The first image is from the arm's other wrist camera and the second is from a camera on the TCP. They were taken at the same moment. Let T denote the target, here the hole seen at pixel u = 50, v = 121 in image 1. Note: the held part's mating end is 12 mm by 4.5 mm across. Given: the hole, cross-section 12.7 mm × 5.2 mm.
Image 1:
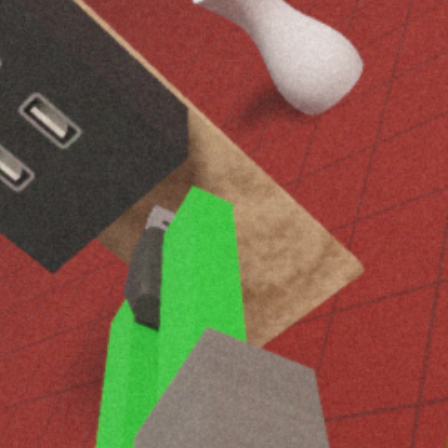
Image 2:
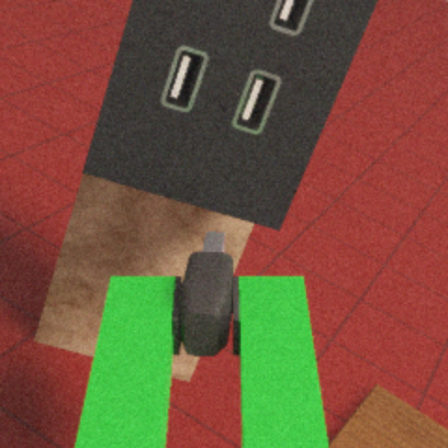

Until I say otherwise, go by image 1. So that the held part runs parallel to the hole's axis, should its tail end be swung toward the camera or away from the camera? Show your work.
If it were straight, the held part would be seen about 32° from end-on
It's seen about 35° from end-on
Its tail end leans 35 - 32 = 3° away from the camera, so its tip points toward the camera
Answer: Toward

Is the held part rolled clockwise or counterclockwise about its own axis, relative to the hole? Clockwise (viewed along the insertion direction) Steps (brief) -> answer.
Across its tip, its midline runs from [151, 211] to [196, 231]
Matched to the hole, that would run from [156, 205] to [191, 237]
So it's rolled about 19° counterclockwise
Answer: Counterclockwise

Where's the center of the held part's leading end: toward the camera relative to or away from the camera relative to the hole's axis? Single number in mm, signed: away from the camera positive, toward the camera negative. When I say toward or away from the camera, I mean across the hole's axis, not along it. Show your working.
Image 1: tip at [174, 221], hole at [50, 121]
Image 2: tip at [215, 254], hole at [256, 102]
Let g be the gap along the axis, d the offset away from image 1's camera, and s the offset to the right in image 1
s ≈ 32.4 mm
In image 1 it looks 13.2 mm out along the axis: 0.44 g + 0.88 d - 0.17 s = 13.2
In image 2 it looks -12.7 mm across the axis (right is positive): -0.98 d + 0.19 s = -12.7
Solving: g = 4.0 mm, d = 19.2 mm
Answer: 19.2

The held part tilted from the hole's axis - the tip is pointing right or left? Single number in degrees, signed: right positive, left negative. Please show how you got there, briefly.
Tip at [174, 221]
30 mm back along its center line: [160, 301]
If it were straight, that would be at [172, 297]
The difference has a component of 11.0 px left
At about 4.79 px/mm, that's 11.0 / 4.79 = 2.3 mm
Its tail end leans asin(2.3 / 30) = 4° that way, so its tip points right
Answer: 4

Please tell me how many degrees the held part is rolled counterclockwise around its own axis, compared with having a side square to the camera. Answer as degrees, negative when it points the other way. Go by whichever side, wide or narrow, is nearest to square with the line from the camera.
-18
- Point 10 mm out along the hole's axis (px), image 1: [43, 140]
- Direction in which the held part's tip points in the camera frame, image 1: [0.09, -0.50, 0.86]
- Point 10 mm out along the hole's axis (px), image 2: [257, 120]
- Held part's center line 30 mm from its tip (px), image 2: [203, 325]
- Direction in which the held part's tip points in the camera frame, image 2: [0.07, -0.41, 0.91]
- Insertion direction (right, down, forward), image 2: [0.00, -0.46, 0.89]
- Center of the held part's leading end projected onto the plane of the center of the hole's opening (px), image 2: [215, 245]
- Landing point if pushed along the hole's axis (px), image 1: [174, 212]

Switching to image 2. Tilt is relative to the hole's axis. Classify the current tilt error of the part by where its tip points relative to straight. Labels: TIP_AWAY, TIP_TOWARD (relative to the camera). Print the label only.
TIP_AWAY

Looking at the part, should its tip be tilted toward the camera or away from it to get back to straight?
toward
